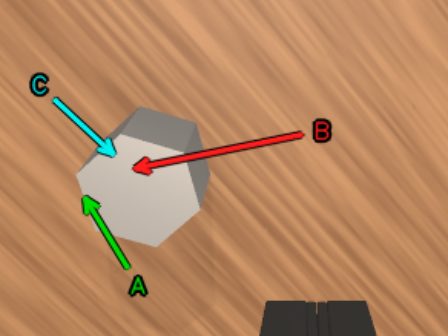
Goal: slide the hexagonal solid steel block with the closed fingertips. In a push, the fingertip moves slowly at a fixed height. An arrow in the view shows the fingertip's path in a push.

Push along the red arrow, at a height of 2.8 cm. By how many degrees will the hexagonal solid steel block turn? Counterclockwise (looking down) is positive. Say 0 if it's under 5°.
30
